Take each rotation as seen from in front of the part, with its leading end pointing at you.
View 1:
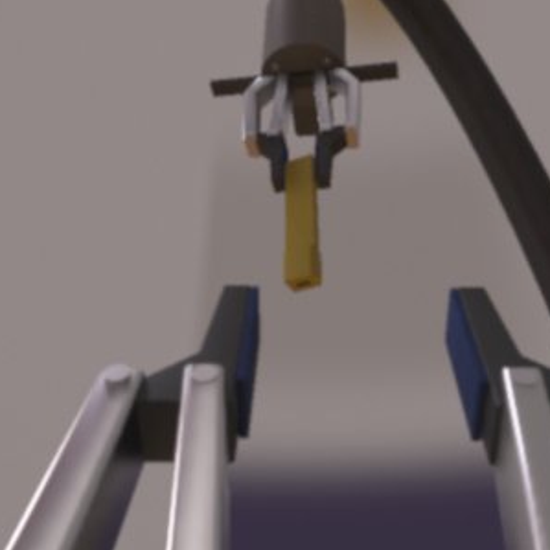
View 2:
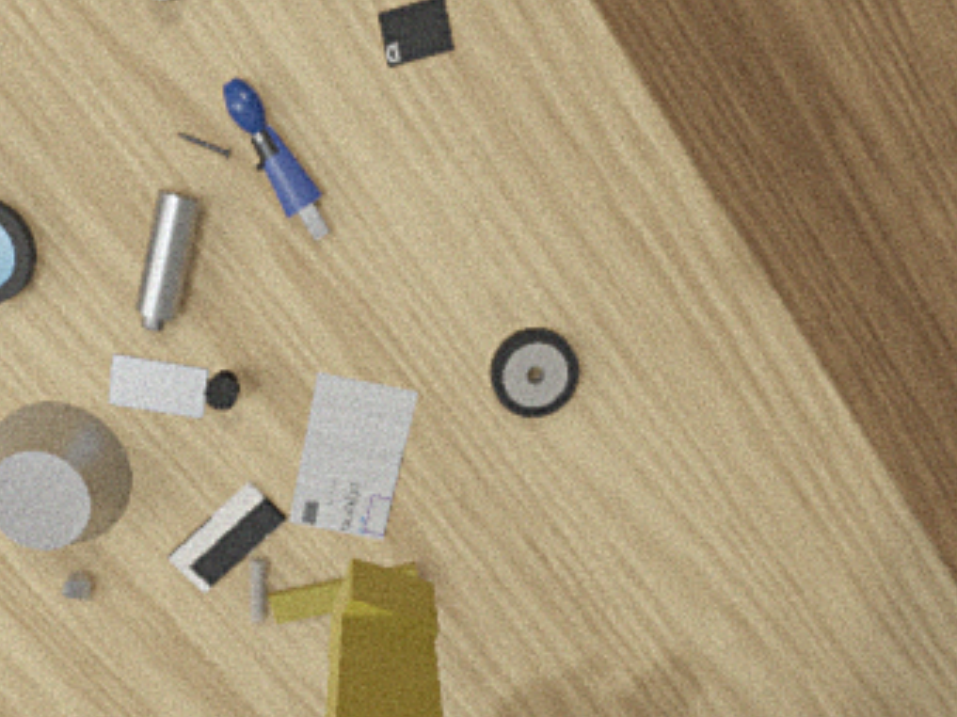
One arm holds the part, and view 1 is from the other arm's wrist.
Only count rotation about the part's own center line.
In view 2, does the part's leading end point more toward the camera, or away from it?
away
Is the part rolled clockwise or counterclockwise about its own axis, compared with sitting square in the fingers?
counterclockwise
